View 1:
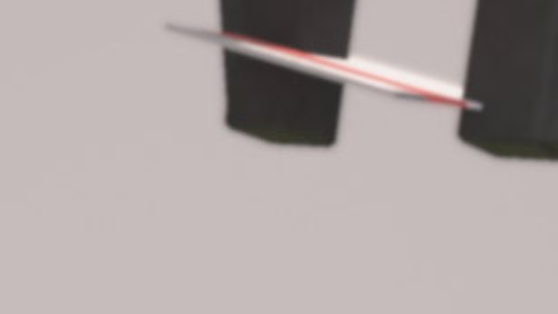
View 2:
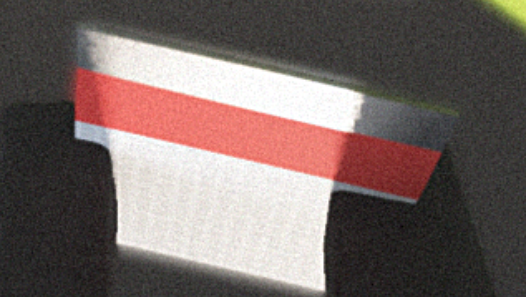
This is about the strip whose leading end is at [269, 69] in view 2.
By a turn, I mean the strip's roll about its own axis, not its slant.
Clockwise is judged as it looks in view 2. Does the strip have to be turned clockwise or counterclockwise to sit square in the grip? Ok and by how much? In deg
12.2° counterclockwise
